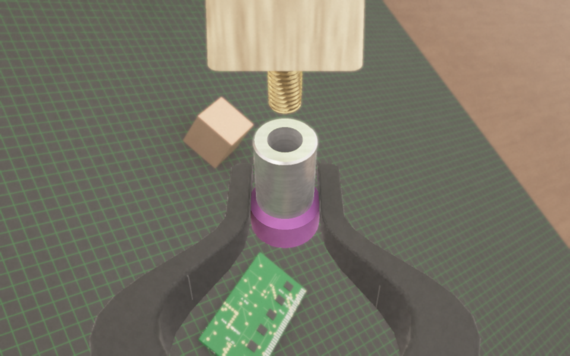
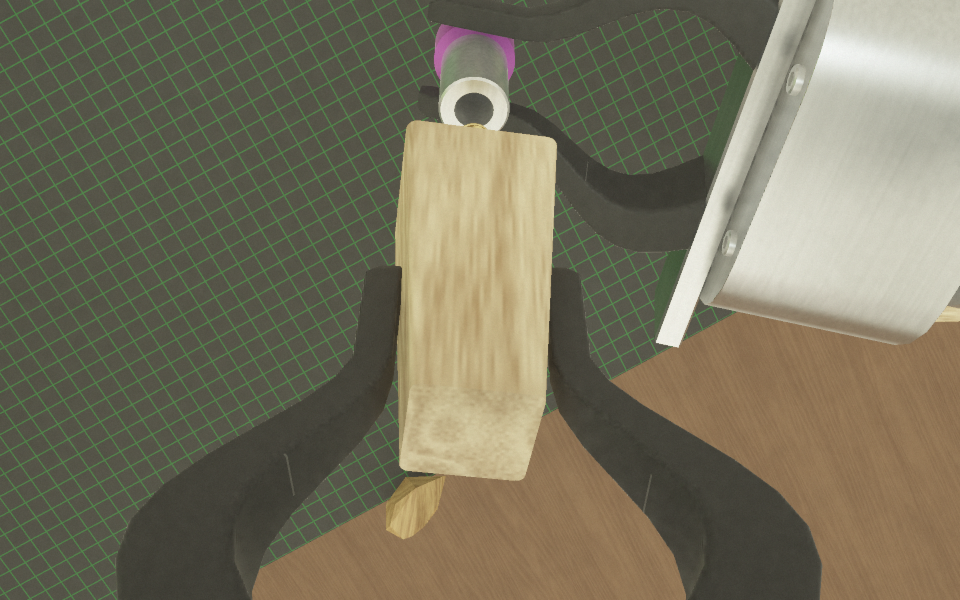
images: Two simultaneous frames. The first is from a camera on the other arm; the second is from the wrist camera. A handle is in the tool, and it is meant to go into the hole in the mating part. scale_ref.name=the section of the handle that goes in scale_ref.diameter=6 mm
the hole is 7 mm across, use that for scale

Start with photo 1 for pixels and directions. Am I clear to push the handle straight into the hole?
Yes. It's lined up and straight, so guide it straight in.
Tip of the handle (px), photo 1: (284, 103)
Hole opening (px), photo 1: (284, 139)
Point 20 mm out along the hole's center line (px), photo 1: (284, 54)
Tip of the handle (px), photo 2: (473, 137)
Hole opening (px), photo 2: (473, 110)
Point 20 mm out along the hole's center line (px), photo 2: (473, 172)
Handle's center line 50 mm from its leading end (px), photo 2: (471, 341)
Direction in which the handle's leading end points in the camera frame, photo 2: [0.00, -0.65, 0.76]
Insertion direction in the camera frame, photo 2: [0.00, -0.65, 0.76]
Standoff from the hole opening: 9.2 mm
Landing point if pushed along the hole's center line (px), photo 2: (473, 110)
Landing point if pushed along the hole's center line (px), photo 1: (284, 139)
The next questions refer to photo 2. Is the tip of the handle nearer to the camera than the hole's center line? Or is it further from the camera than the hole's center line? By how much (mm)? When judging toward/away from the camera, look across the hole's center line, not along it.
0.0 mm
